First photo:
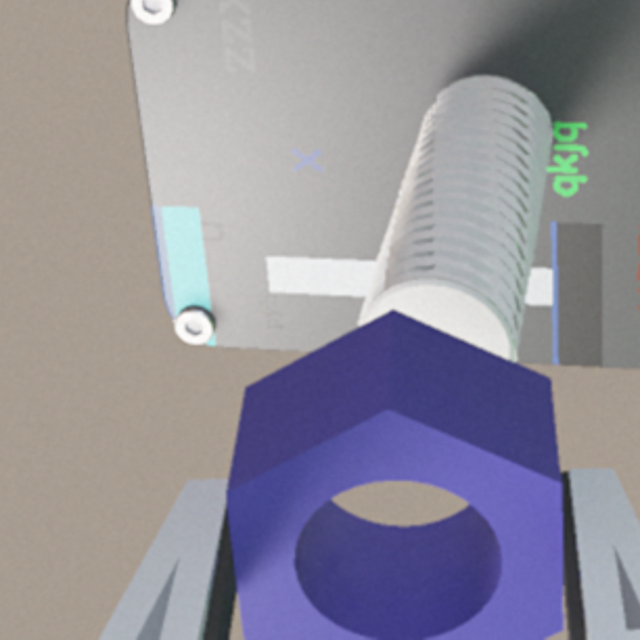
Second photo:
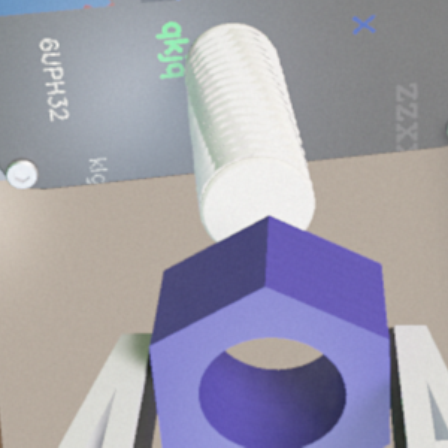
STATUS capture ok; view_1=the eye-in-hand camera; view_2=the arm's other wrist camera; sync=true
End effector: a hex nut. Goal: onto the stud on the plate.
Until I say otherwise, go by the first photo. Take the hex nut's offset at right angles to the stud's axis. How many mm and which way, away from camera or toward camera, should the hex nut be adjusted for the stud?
3.6 mm away from the camera.

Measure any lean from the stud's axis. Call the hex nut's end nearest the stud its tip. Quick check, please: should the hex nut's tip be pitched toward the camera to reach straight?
Yes

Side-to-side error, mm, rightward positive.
-0.8 mm

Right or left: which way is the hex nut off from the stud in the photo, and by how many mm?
Left, 0.8 mm

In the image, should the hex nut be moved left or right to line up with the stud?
Right

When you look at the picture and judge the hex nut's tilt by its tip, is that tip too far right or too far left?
The tip is too far left.
